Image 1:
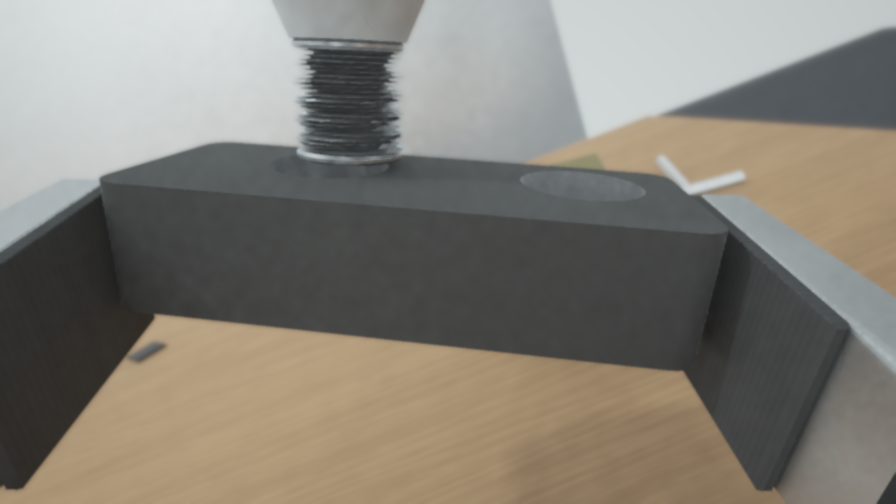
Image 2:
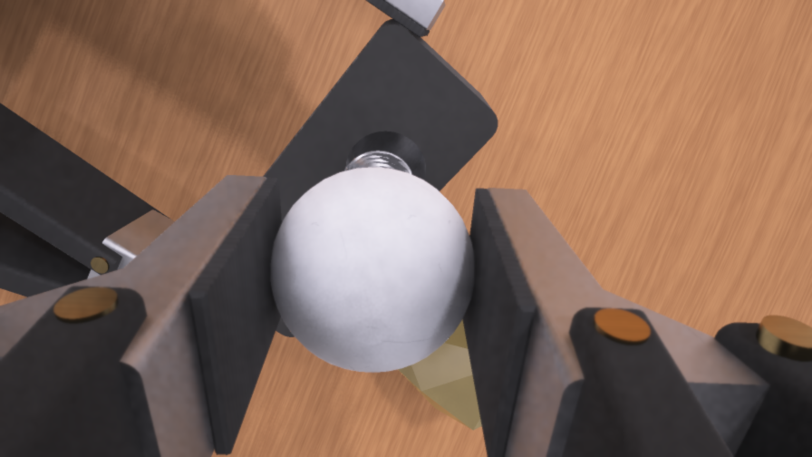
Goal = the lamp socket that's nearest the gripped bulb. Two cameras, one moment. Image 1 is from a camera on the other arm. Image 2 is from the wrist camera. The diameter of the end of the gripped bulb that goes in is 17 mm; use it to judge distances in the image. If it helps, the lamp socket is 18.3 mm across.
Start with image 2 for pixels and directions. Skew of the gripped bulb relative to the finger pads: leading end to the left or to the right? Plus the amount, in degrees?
left, 1°

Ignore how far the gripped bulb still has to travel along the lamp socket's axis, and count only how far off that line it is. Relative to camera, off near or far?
Far

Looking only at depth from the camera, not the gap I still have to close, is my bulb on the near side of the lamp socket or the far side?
It's on the far side.

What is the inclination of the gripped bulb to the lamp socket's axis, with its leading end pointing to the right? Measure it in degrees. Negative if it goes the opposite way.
-1

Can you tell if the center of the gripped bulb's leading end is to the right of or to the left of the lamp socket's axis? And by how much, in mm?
left, 1 mm

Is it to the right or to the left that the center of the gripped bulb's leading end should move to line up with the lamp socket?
right
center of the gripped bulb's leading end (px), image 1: (351, 156)
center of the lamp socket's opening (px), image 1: (330, 164)
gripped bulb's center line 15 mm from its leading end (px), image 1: (349, 55)
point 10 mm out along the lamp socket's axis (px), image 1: (328, 98)
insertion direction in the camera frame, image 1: [-0.05, 0.93, 0.36]
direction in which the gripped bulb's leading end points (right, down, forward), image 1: [-0.04, 0.94, 0.34]
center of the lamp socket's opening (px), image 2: (385, 170)
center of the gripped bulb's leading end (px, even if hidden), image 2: (378, 184)
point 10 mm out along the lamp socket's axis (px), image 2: (384, 186)
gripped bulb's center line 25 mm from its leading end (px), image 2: (375, 234)
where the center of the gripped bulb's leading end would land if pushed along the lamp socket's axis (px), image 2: (378, 182)
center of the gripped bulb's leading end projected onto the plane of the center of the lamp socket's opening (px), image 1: (351, 165)

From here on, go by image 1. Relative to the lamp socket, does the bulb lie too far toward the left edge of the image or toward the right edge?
It lies too far toward the right edge.

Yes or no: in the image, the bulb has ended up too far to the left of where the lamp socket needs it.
No
